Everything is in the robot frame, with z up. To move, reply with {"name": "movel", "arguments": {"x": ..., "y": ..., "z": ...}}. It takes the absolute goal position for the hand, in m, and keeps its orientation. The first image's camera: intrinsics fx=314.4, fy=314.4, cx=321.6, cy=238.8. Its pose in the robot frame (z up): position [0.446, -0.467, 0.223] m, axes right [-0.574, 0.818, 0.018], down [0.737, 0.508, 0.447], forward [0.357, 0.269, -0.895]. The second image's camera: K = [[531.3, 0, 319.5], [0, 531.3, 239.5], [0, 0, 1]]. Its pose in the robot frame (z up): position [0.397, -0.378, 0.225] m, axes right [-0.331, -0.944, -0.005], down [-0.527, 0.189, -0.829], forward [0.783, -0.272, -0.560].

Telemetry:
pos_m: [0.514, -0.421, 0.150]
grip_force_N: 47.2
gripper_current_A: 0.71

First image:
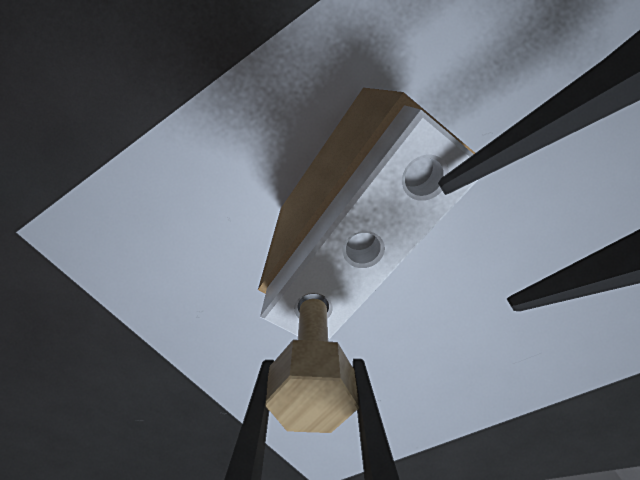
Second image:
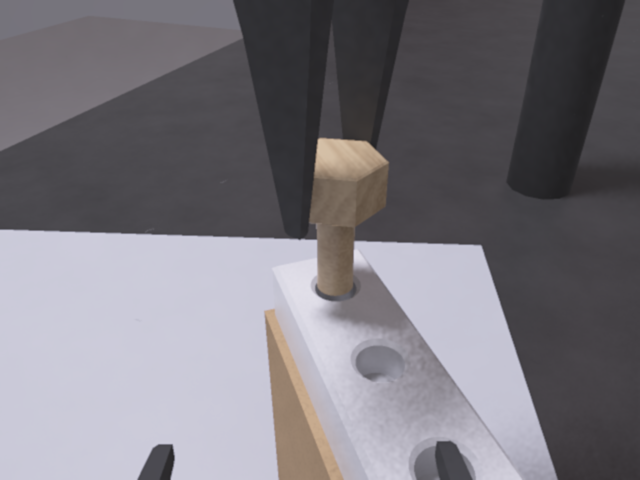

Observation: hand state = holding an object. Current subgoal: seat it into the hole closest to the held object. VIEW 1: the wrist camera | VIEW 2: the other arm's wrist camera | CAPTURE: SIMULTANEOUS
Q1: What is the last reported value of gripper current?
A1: 0.71 A

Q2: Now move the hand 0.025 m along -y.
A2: {"name": "movel", "arguments": {"x": 0.514, "y": -0.446, "z": 0.150}}

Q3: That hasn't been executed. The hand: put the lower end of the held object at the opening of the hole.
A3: {"name": "movel", "arguments": {"x": 0.514, "y": -0.421, "z": 0.150}}
